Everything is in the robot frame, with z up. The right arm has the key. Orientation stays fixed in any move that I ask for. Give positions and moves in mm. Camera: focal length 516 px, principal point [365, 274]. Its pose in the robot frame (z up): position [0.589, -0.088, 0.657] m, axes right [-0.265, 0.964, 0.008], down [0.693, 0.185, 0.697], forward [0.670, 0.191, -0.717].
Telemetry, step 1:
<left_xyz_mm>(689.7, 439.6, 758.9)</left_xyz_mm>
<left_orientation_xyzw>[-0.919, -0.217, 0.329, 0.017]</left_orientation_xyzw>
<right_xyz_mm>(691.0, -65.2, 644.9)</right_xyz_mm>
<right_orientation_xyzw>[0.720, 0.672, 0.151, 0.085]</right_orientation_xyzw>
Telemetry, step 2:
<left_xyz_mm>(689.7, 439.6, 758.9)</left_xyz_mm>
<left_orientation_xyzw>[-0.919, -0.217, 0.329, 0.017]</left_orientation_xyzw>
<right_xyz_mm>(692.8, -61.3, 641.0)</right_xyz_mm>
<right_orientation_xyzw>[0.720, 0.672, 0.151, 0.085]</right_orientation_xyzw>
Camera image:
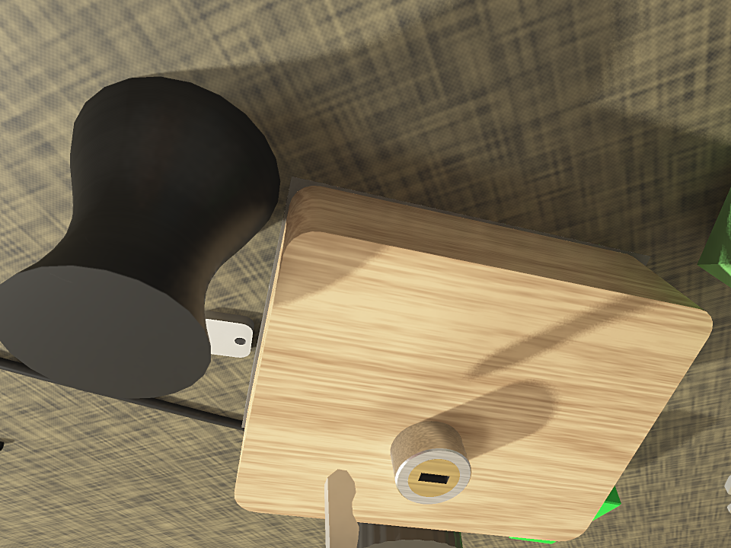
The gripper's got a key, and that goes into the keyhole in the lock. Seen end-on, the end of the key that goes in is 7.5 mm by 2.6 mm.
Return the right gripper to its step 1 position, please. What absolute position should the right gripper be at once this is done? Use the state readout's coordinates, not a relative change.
(691.0, -65.2, 644.9)
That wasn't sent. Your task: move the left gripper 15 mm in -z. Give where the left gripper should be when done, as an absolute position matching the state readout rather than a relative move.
(689.7, 439.6, 743.9)
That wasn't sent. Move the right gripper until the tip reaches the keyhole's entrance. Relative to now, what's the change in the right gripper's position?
(3.1, 25.2, -3.0)
